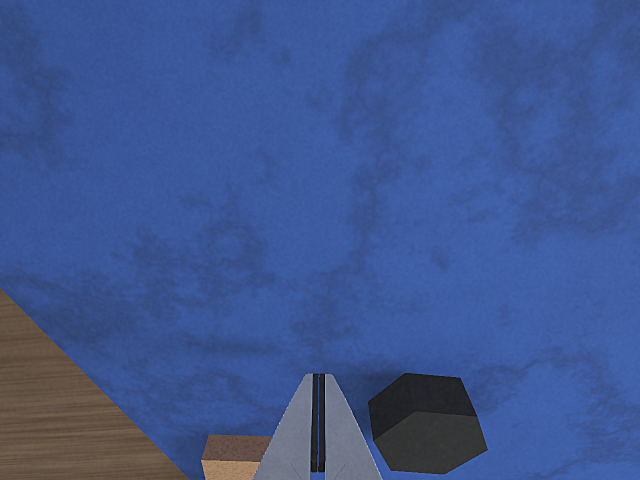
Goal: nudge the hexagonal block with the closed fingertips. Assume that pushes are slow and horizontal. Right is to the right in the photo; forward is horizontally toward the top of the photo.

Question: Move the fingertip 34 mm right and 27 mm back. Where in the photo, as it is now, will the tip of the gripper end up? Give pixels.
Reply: (400, 422)

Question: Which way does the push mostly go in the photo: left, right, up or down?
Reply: right

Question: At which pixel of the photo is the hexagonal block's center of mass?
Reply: (425, 424)

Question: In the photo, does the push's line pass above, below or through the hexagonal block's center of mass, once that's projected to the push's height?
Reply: Through it

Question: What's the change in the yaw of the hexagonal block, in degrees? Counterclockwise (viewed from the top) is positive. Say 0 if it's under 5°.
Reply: 0

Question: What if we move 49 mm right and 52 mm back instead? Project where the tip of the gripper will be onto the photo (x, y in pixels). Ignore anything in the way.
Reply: (425, 455)

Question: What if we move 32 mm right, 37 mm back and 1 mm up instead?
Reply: (392, 439)
